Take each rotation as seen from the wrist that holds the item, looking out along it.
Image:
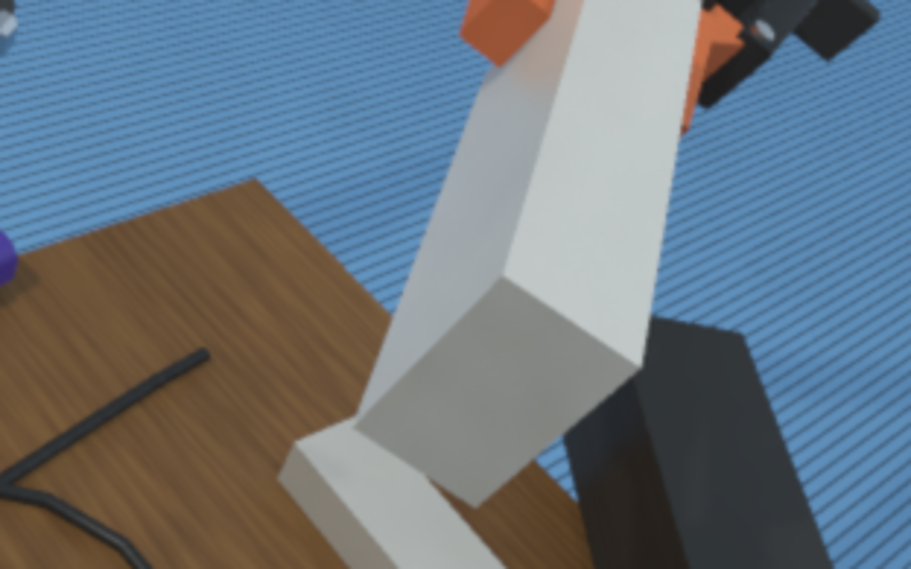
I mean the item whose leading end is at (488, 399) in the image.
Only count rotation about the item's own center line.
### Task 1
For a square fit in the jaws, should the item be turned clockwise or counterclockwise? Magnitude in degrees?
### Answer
Counterclockwise, 4 deg
